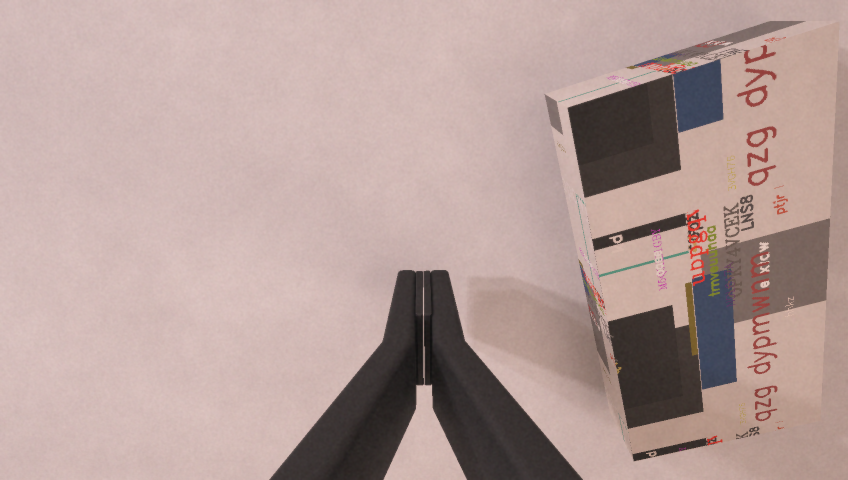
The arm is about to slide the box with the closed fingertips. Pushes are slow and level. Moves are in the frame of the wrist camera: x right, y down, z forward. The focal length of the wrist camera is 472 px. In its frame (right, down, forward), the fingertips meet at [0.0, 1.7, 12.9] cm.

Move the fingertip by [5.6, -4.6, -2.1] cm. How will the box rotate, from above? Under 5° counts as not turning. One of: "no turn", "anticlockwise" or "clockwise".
clockwise

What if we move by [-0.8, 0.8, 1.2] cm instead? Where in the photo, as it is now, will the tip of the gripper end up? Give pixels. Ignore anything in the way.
[396, 326]

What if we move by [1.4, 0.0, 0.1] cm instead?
[475, 302]

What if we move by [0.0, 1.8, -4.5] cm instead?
[423, 439]
